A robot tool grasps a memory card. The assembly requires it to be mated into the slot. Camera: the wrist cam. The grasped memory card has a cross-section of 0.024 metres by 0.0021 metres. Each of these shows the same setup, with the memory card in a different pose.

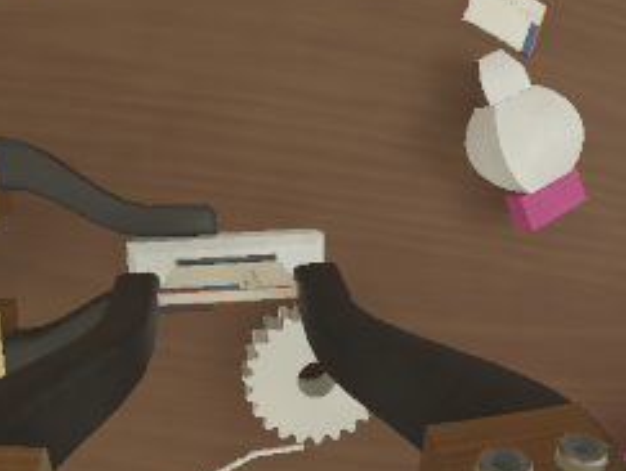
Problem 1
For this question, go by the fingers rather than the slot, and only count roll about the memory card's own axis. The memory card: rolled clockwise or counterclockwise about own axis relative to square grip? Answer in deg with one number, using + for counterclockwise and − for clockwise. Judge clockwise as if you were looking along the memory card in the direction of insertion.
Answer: 0

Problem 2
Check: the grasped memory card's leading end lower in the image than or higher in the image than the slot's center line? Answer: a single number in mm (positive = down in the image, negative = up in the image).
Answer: 0

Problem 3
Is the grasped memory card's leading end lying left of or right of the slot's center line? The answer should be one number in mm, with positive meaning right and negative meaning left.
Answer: 0

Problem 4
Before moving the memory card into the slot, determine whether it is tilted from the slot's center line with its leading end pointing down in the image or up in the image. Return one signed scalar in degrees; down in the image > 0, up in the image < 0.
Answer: 0

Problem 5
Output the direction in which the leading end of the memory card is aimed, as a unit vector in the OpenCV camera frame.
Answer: [-0.02, -0.12, 0.99]

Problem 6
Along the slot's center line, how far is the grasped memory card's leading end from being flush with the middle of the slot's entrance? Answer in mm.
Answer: Can't tell exactly when looking along the axis: roughly 0 to 15 mm. A look from the side would help.

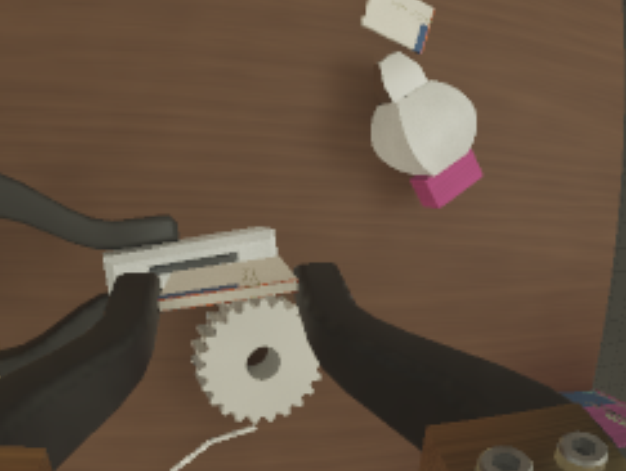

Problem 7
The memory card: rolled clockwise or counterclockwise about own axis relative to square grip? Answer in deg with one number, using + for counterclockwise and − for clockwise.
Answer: 5

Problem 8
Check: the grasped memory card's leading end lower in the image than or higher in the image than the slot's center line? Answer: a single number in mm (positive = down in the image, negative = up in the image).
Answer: -2

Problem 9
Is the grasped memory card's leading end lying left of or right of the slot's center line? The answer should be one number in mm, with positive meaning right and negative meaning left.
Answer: 2

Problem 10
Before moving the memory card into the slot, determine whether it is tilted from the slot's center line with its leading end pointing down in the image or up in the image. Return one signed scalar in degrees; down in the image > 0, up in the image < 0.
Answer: -1

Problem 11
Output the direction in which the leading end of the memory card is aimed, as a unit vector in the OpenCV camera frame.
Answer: [-0.02, -0.12, 0.99]

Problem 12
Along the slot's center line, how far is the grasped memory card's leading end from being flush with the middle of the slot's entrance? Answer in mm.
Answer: Can't tell exactly when looking along the axis: roughly 18 to 34 mm. A look from the side would help.

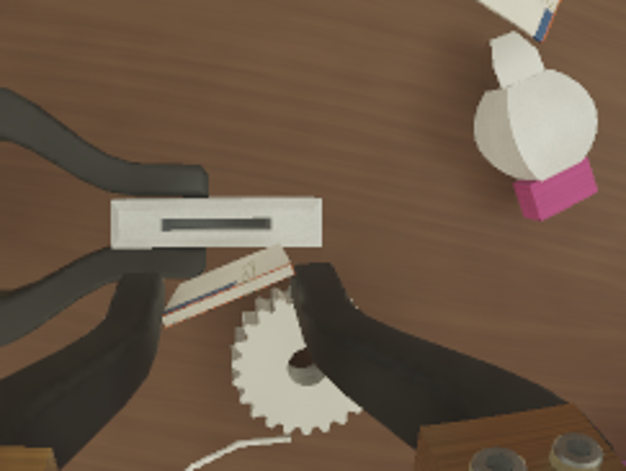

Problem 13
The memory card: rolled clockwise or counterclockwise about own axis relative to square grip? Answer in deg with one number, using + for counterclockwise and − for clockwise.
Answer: 20

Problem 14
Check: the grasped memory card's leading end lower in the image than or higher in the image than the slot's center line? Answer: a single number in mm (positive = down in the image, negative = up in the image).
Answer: 10

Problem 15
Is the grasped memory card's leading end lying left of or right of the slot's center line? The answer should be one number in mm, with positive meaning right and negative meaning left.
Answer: 3

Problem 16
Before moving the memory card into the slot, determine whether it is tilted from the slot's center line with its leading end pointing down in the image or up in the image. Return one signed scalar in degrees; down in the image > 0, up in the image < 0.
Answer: 0

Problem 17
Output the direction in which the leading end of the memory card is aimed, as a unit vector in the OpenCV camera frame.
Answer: [0.02, -0.13, 0.99]

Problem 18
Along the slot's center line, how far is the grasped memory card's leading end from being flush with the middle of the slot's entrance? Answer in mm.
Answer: Can't tell exactly when looking along the axis: roughly 0 to 5 mm. A look from the side would help.

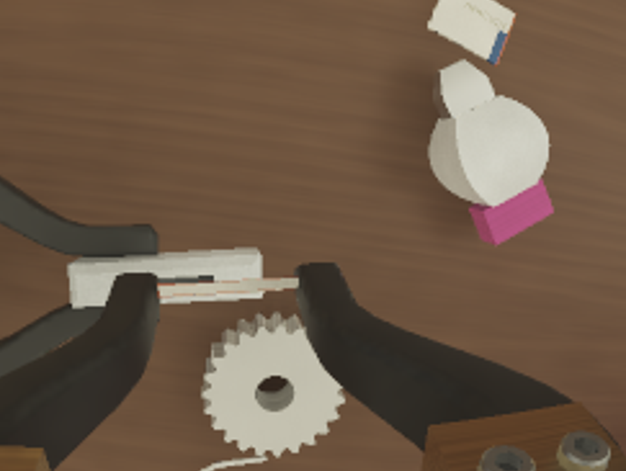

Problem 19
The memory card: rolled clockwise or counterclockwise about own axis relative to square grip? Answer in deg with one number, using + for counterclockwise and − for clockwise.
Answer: 0

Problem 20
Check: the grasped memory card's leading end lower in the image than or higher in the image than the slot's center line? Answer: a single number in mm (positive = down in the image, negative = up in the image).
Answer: -1

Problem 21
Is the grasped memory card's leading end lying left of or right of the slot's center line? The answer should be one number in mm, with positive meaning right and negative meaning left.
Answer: 14

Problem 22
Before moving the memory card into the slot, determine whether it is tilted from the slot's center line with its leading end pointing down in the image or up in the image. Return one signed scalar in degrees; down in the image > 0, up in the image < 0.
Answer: 11

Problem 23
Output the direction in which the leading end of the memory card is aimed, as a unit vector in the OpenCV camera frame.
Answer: [-0.08, 0.07, 0.99]

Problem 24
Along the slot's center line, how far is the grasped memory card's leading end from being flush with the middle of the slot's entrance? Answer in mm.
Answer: Can't tell exactly when looking along the axis: roughly 1 to 16 mm. A look from the side would help.

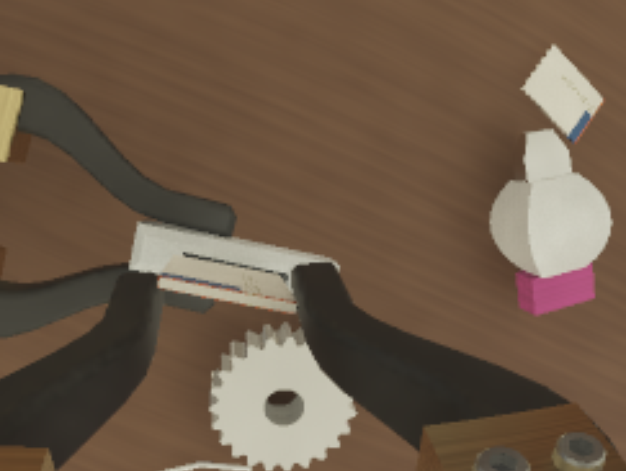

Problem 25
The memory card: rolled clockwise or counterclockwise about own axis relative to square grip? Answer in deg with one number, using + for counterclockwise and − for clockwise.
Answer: -14

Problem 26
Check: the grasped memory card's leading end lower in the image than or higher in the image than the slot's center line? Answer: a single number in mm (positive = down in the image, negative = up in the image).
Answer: 0

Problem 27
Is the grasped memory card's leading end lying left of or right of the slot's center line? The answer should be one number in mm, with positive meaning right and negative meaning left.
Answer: -2

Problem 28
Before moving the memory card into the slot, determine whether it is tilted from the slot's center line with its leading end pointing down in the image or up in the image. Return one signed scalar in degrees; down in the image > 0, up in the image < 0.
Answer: 0

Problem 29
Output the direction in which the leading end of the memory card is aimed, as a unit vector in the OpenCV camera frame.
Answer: [-0.02, -0.11, 0.99]

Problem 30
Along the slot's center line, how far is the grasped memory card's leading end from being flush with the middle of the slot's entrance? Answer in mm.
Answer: Can't tell exactly when looking along the axis: roughly 0 to 8 mm. A look from the side would help.

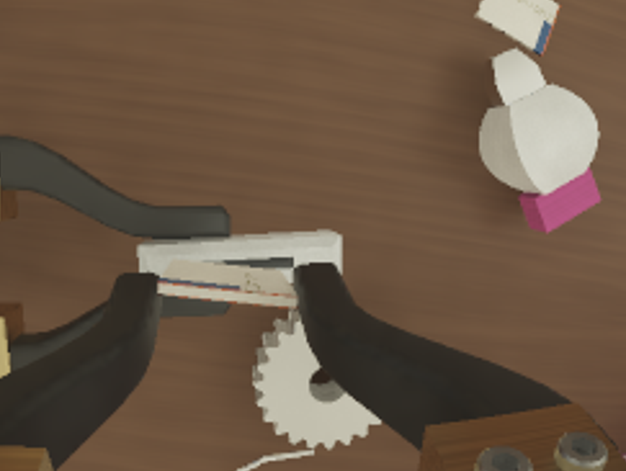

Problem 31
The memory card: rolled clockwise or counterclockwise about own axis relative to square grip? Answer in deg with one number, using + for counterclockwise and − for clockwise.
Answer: -9

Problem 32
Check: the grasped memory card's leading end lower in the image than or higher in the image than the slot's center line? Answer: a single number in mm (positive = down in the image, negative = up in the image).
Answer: 0

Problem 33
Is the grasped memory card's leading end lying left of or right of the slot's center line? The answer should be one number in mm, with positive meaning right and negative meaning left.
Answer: -3

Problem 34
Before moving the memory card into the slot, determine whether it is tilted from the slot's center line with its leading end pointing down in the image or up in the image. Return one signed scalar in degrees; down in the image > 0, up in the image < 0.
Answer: 0

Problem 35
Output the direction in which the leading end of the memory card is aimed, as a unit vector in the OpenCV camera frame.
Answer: [-0.02, -0.12, 0.99]

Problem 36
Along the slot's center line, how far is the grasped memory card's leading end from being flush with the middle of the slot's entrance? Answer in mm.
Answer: Can't tell exactly when looking along the axis: roughly 0 to 10 mm. A look from the side would help.

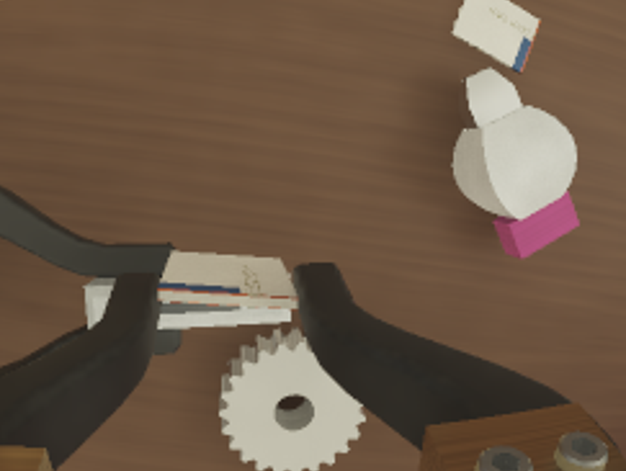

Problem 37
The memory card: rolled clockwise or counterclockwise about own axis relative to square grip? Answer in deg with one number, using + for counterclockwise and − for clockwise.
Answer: -7

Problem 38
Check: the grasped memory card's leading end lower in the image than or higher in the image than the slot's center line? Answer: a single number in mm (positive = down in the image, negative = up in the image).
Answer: -11

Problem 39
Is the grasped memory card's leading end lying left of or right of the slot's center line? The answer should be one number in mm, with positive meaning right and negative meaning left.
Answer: 9

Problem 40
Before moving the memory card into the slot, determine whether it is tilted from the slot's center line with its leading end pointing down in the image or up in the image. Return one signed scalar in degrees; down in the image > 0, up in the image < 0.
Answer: -5

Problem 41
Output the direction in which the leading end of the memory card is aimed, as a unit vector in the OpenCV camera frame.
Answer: [-0.03, -0.21, 0.98]

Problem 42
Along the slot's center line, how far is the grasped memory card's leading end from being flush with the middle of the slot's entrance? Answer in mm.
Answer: Can't tell exactly when looking along the axis: roughly 0 to 7 mm. A look from the side would help.

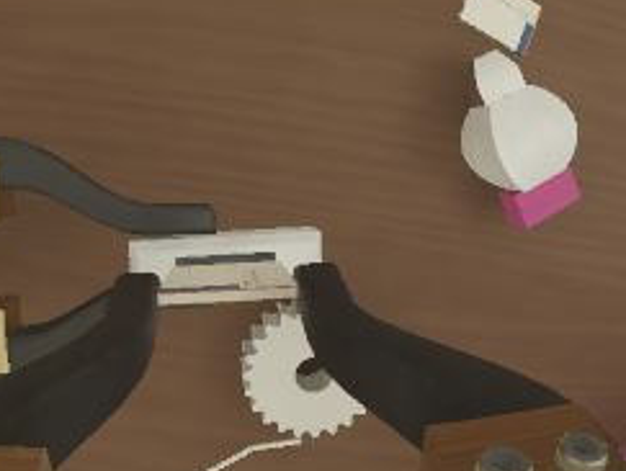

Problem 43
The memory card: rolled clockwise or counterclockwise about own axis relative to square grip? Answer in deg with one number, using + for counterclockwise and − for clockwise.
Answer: 0

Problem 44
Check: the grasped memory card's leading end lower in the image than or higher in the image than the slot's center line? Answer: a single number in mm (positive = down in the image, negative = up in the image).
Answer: 0

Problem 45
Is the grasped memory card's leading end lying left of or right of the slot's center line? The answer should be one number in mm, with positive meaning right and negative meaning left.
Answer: 0

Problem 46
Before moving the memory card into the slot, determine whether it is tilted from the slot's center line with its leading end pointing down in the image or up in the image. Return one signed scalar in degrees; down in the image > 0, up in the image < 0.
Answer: 0

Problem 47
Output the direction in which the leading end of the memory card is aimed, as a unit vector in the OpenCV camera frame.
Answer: [-0.02, -0.12, 0.99]

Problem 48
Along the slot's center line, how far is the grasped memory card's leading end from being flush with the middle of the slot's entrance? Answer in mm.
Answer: Can't tell exactly when looking along the axis: roughly 3 to 19 mm. A look from the side would help.
